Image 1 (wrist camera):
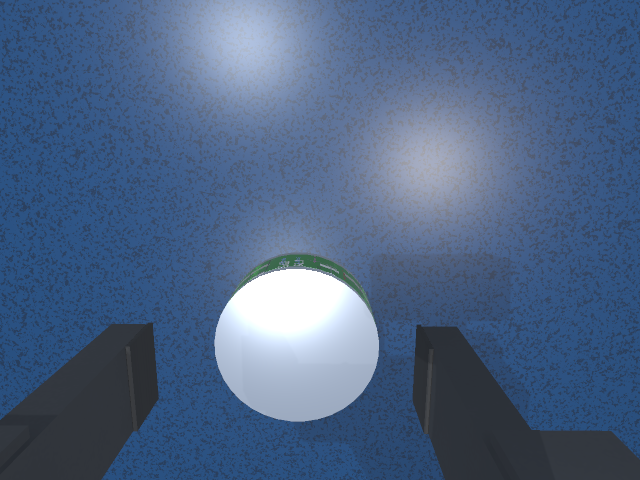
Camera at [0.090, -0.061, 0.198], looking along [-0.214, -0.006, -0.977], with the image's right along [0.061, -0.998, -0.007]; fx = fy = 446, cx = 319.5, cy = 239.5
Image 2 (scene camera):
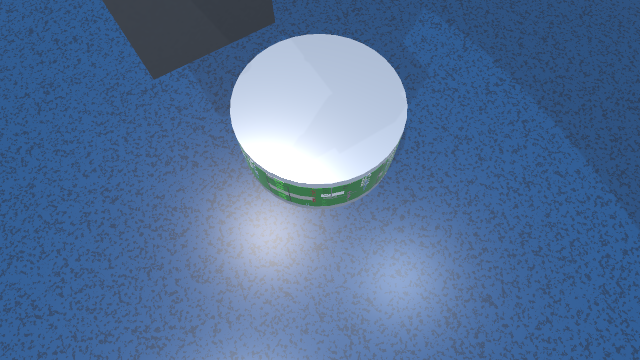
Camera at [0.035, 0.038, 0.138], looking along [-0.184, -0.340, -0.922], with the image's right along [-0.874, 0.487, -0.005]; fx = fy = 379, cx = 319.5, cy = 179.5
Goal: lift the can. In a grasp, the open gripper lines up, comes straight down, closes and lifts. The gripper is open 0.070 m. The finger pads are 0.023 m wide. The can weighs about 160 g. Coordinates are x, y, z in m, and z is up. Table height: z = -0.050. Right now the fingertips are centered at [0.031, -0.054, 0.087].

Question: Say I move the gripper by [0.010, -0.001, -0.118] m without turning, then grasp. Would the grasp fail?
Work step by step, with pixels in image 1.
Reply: Open fingertips: [240, 236] and [374, 237]
Their height above the table: 0.019 m
Way in: clear.
Between the pads: nothing. They close 0.002 m to the side of it.
Answer: Yes

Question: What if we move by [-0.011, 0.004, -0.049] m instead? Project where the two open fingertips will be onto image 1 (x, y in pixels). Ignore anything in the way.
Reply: [194, 325] and [375, 327]

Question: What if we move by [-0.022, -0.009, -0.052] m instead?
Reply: [228, 350] and [405, 351]

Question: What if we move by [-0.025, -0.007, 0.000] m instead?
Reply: [180, 442] and [428, 444]

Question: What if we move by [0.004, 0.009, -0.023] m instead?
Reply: [153, 312] and [371, 314]

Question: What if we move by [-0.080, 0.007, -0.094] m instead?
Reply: [211, 415] and [346, 416]

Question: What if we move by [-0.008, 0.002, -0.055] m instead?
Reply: [201, 313] and [378, 314]

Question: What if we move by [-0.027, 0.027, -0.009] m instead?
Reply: [77, 423] and [308, 425]

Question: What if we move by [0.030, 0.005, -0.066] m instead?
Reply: [203, 213] and [377, 214]
